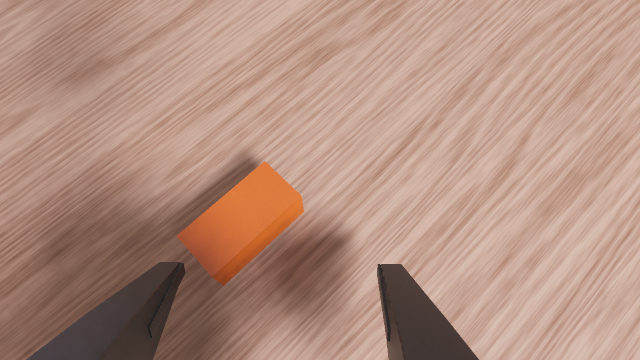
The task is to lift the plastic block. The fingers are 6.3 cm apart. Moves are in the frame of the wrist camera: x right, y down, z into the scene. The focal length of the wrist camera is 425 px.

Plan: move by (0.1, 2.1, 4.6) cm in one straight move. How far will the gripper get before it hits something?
About 2.2 cm
